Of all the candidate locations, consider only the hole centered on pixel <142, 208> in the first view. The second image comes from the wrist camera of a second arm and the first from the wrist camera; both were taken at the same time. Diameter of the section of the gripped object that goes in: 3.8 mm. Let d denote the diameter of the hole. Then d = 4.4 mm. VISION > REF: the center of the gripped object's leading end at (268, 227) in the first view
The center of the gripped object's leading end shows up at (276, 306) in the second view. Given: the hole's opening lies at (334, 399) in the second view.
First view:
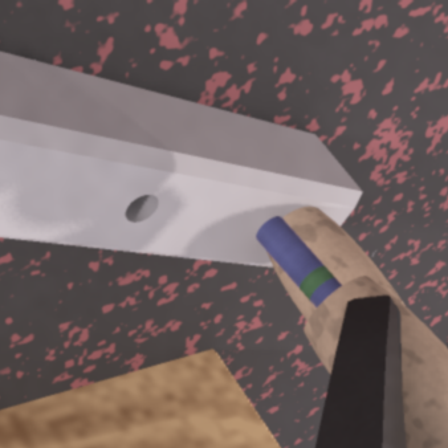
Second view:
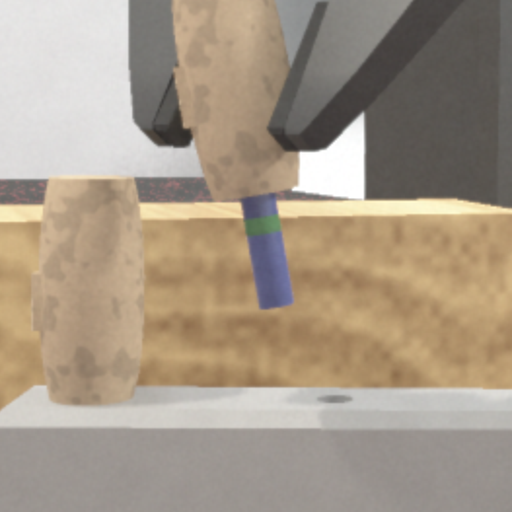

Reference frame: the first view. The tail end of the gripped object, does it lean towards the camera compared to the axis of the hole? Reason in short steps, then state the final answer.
If it were straight, the gripped object would be seen about 57° from end-on
It's seen about 67° from end-on
Its tail end leans 67 - 57 = 10° away from the camera, so its leading end points towards the camera
So: No
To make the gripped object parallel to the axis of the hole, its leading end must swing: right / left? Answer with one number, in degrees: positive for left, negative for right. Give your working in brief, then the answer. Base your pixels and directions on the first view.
Leading end at (268, 227)
20 mm back along its center line: (381, 356)
If it were straight, that would be at (365, 356)
The difference has a component of 14.7 px right
At about 9.37 px/mm, that's 14.7 / 9.37 = 1.6 mm
Its tail end leans asin(1.6 / 20) = 5° that way, so its leading end points left
So: -5
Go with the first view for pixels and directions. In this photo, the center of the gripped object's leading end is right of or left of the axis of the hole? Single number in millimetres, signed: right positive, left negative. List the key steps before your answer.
Leading end at (268, 227), hole at (142, 208)
Gap along the axis ≈ 12.2 mm
Pushed straight in, it lands at (216, 158)
Its miss has a component of 89.7 px right
Scale that way ≈ 8.46 px/mm
Offset = 89.7 / 8.46 = 10.6 mm
So: +10.6
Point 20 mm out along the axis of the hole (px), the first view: (225, 330)
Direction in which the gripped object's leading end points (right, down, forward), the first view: [-0.62, -0.72, 0.30]
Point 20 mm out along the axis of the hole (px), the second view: (336, 227)
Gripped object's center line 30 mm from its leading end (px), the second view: (228, 33)
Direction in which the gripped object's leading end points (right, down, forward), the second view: [0.16, 0.98, 0.06]
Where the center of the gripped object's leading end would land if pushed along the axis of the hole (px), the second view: (276, 415)
